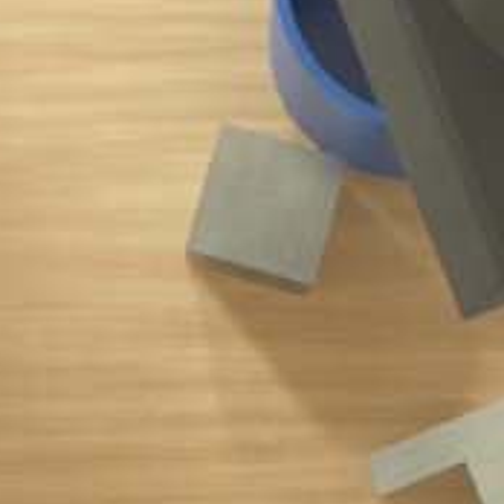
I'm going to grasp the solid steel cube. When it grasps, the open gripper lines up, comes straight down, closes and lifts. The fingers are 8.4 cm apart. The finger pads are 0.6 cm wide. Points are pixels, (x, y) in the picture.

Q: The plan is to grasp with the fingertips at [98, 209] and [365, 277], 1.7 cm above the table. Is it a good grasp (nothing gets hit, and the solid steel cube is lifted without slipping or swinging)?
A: Yes.
